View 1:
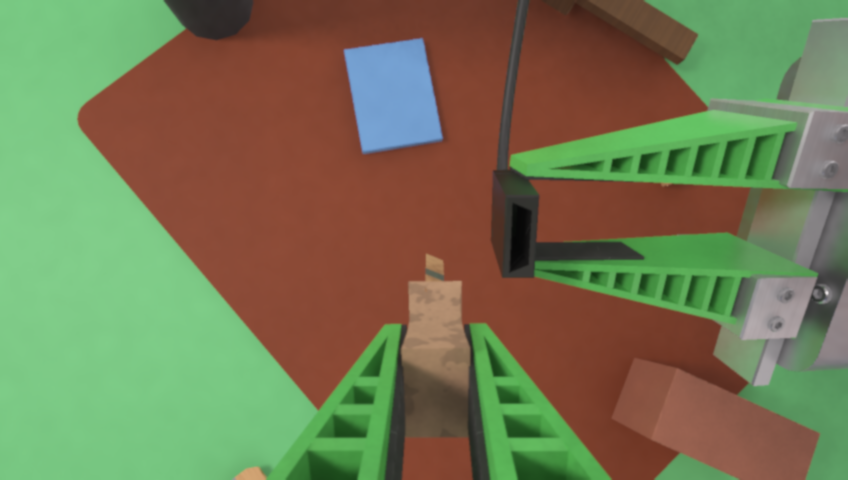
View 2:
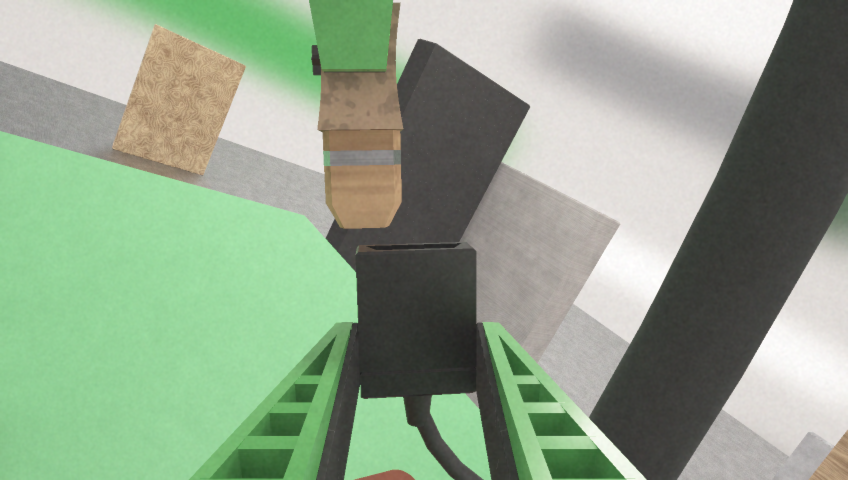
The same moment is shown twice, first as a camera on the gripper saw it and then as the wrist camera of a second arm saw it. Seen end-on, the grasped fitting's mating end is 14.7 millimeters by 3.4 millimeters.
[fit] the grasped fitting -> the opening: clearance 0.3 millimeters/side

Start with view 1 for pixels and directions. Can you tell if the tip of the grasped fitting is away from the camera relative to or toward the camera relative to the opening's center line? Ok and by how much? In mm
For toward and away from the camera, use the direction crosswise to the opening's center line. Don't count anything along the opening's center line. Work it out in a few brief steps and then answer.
View 1: leading end at [434, 277], opening at [520, 238]
View 2: leading end at [364, 227], opening at [414, 246]
Let g be the gap along the axis, d the offset away from view 1's camera, and s the offset to the right in view 1
s ≈ -19.4 mm
In view 1 it looks 0.1 mm out along the axis: 0.38 g + 0.9 d + 0.21 s = 0.1
In view 2 it looks 3.9 mm out along the axis: 0.98 g - 0.05 d - 0.17 s = 3.9
Solving: g = 0.8 mm, d = 4.3 mm
Final answer: Away, 4.3 mm

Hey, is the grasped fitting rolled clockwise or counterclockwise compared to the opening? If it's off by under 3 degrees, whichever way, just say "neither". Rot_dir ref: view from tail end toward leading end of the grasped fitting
neither

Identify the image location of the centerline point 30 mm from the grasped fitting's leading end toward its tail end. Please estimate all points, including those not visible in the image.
[435, 356]

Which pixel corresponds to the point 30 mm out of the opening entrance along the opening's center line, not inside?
[552, 306]

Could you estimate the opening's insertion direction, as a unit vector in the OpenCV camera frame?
[0.03, -0.35, 0.94]

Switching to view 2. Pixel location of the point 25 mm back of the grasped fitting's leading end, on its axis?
[360, 93]

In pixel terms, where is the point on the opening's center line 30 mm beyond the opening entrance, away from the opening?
[411, 49]

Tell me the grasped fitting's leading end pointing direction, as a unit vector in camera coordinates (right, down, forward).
[0.02, 0.99, 0.16]

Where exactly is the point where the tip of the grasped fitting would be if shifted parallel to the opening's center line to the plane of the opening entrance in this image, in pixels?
[364, 231]

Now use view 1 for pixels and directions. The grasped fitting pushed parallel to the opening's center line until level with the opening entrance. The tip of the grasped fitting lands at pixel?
[434, 275]

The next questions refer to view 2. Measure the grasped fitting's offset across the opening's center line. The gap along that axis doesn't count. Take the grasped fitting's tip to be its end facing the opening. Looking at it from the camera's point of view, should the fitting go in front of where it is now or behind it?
front

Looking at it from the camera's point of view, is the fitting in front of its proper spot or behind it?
behind
